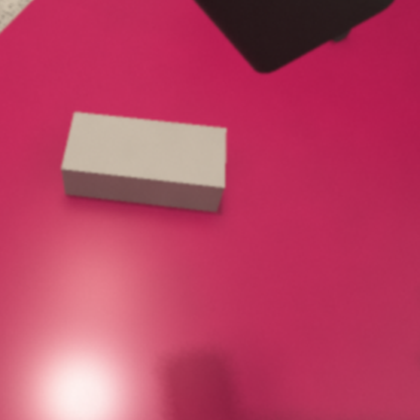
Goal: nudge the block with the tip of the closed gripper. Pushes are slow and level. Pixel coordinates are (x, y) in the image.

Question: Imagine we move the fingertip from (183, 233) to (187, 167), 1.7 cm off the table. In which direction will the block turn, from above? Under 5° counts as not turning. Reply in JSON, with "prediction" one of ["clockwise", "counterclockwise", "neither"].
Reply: {"prediction": "counterclockwise"}
